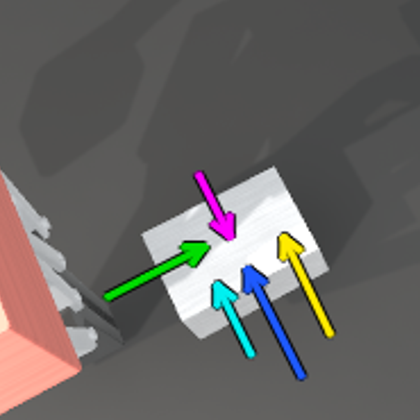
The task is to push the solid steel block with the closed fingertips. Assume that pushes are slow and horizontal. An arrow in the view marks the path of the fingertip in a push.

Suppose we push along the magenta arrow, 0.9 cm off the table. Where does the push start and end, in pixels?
From (198, 174) to (229, 236)

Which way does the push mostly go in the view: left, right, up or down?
down

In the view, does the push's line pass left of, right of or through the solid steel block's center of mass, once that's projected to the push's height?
Through it

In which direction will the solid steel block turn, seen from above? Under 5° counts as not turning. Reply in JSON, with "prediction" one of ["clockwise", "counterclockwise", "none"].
{"prediction": "none"}
